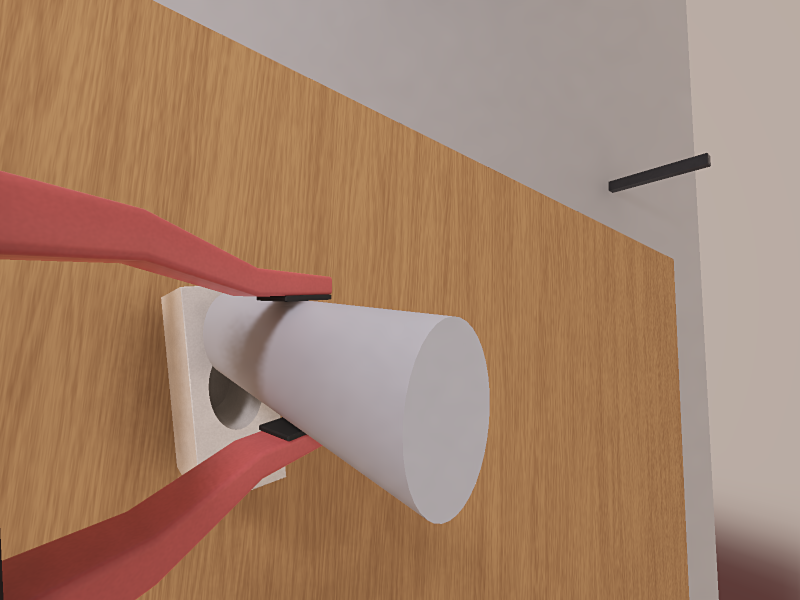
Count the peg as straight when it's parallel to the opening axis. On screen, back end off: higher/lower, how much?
Lower, 6°
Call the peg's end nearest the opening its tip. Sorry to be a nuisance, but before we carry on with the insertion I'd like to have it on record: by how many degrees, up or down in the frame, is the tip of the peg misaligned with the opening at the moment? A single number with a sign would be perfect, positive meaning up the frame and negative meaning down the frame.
+6°
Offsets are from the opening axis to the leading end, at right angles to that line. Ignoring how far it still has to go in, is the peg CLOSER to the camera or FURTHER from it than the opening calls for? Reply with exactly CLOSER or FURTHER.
CLOSER
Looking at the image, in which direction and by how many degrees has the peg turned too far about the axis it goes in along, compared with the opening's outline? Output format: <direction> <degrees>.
clockwise 2
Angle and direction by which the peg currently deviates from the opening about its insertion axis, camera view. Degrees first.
2° clockwise
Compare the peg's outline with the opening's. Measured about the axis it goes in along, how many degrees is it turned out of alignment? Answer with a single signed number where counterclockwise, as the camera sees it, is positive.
-2 degrees
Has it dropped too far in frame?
No
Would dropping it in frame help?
Yes
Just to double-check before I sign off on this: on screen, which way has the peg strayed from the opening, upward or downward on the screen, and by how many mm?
Upward, 23.2 mm
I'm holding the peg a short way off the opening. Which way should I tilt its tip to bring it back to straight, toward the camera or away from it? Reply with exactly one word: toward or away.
away
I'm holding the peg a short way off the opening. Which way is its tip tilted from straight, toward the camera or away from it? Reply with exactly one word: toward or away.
toward
